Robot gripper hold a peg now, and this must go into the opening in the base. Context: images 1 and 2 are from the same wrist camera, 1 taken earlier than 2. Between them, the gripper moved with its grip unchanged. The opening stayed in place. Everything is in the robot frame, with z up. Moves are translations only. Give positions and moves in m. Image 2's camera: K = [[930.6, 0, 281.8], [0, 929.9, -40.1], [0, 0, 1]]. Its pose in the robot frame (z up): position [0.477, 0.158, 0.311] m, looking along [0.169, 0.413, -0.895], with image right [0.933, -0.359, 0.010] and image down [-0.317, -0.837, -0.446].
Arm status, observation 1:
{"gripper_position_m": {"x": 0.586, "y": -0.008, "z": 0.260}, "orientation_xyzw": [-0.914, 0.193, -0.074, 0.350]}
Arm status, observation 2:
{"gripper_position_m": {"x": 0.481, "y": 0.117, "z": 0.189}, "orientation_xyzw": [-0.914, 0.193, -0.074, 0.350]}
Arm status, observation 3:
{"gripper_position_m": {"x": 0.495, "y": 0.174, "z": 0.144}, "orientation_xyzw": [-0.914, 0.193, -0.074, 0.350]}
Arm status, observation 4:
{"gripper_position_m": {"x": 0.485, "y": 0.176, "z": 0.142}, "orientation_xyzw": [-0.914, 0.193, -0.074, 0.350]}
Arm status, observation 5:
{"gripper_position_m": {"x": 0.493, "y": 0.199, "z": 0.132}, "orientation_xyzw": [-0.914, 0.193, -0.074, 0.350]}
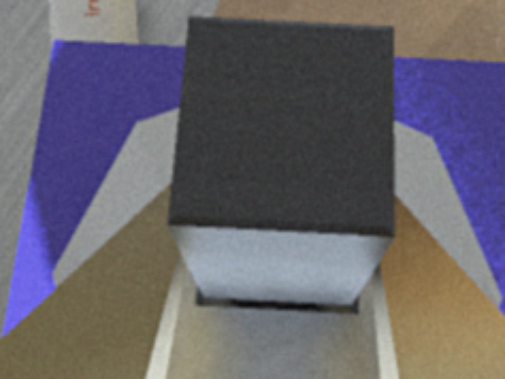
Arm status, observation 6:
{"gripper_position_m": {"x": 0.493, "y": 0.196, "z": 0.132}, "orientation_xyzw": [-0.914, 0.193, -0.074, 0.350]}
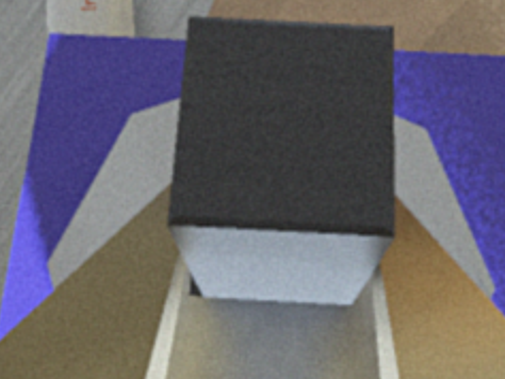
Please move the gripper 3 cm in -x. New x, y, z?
{"x": 0.463, "y": 0.196, "z": 0.132}
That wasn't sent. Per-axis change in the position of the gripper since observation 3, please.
{"x": -0.002, "y": 0.022, "z": -0.012}
